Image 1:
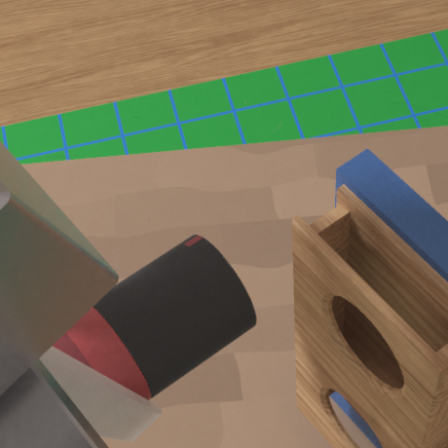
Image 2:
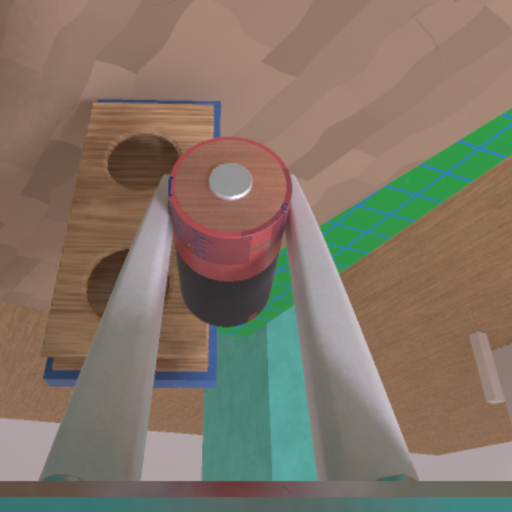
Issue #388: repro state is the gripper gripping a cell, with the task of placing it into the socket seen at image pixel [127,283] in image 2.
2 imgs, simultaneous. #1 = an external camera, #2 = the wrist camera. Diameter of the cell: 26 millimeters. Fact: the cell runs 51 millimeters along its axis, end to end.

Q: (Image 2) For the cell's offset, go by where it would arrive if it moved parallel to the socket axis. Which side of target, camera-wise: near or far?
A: Near.

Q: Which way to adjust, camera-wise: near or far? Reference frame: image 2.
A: Far.

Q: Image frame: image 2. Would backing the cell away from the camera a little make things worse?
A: No

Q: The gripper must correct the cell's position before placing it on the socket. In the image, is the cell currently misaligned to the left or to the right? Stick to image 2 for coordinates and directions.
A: To the right

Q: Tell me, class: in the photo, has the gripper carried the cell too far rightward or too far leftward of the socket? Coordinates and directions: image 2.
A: It has carried it too far rightward.

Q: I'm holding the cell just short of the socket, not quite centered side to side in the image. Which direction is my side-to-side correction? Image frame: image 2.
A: Leftward.
